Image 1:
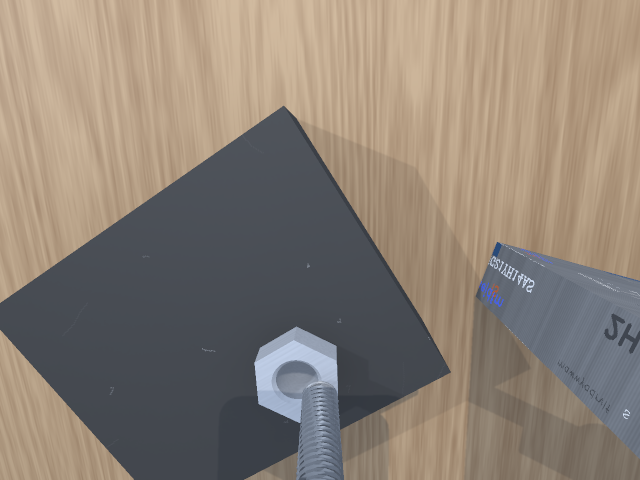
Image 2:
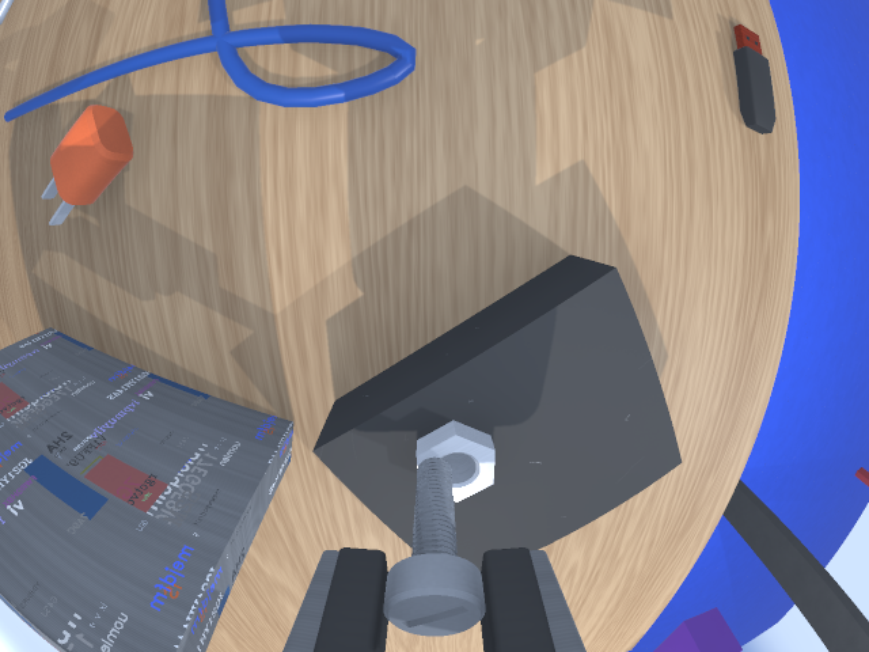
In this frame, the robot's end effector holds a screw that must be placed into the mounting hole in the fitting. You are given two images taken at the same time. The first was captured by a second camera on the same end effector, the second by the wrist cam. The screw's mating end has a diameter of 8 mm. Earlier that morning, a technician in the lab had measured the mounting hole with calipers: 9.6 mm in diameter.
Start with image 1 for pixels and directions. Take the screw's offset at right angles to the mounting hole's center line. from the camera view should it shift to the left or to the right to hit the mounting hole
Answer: to the left

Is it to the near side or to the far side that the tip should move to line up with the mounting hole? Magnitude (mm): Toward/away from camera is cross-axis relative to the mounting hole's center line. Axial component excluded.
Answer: near side, 1.3 mm

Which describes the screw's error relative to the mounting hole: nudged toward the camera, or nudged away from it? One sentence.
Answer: It's nudged away from the camera.

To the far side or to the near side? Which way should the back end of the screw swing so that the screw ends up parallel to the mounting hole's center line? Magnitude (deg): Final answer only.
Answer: near side, 1 deg

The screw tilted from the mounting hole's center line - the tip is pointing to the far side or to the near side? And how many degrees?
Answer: near side, 1 deg
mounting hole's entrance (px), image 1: (296, 382)
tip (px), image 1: (319, 395)
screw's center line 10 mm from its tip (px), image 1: (319, 430)
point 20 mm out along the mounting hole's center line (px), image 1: (285, 455)
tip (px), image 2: (434, 470)
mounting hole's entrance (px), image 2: (456, 470)
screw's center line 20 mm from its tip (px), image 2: (434, 533)
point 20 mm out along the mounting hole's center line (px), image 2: (464, 533)
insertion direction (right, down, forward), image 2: [-0.03, -0.28, 0.96]
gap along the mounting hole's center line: 1.7 mm
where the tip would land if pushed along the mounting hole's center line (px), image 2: (434, 465)
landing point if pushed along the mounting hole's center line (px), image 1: (320, 390)
